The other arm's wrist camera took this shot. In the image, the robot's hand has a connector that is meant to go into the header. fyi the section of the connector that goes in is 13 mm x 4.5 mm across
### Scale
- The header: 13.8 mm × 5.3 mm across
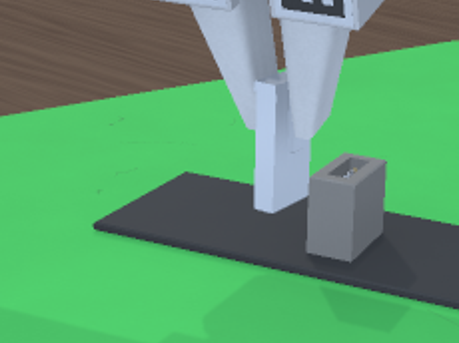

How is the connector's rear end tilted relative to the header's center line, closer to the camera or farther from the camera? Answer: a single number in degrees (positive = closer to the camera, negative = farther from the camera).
-1

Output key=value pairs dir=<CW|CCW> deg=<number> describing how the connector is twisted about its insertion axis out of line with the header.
dir=CW deg=8

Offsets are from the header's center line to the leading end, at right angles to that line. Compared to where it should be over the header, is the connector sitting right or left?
left

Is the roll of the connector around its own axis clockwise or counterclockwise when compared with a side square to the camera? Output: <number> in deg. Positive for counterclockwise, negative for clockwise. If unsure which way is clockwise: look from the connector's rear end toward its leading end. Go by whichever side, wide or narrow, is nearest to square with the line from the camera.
-34

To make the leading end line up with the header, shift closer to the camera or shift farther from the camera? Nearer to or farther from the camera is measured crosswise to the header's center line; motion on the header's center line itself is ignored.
Farther

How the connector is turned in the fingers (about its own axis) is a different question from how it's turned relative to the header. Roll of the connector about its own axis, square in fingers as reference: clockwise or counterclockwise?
Clockwise
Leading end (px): (281,203)
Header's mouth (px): (349,167)
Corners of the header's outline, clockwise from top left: (326,174), (350,157), (370,161), (347,178)
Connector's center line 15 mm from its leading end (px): (284,133)
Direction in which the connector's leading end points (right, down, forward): [-0.09, 0.93, 0.35]
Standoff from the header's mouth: 3 mm
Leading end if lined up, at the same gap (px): (349,156)
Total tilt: 1°
